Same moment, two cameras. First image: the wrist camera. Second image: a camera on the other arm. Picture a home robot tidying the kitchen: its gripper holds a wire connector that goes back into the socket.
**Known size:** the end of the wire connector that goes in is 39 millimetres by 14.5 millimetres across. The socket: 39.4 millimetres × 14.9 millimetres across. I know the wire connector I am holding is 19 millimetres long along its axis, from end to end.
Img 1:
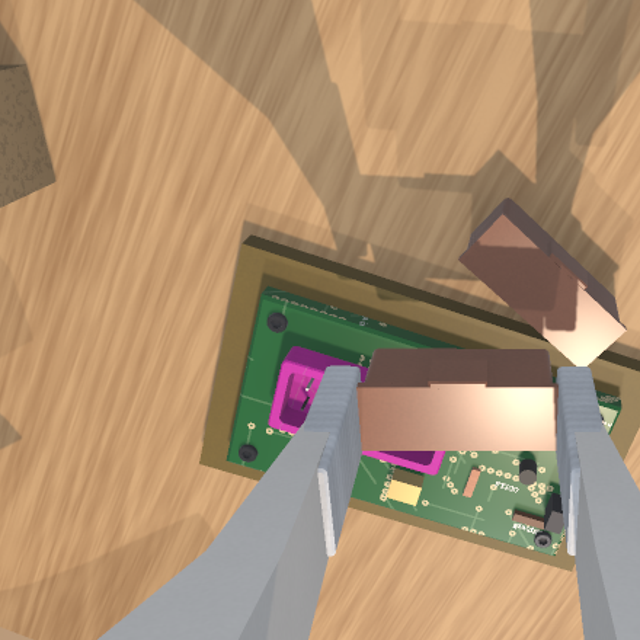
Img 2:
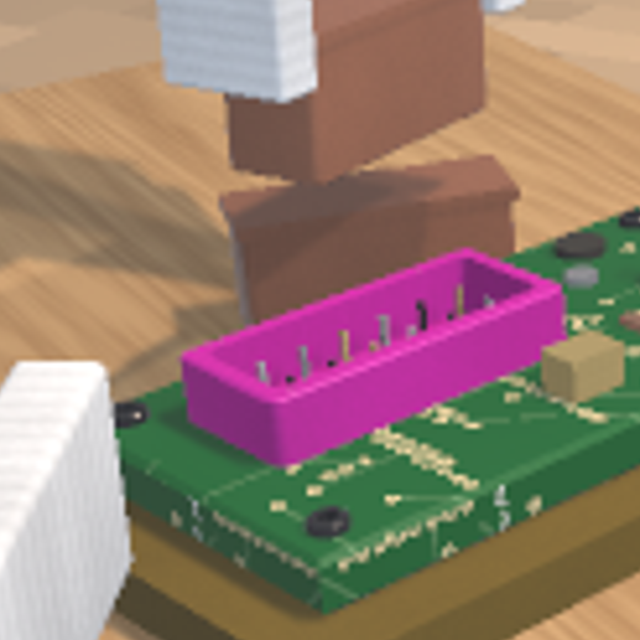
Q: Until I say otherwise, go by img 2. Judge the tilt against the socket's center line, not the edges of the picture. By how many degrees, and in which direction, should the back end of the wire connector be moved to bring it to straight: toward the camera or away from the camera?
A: 2°, toward the camera
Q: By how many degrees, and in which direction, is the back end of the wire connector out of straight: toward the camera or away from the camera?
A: 2°, away from the camera
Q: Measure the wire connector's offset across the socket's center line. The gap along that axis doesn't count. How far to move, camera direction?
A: 32 mm toward the camera.
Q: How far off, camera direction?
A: 32 mm too far from the camera.
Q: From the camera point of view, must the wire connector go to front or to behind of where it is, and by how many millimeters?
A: To front, 32 mm
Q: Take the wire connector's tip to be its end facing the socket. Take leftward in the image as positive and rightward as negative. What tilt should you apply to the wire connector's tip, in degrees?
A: -2°
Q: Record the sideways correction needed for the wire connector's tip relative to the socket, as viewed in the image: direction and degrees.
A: Right, 2°
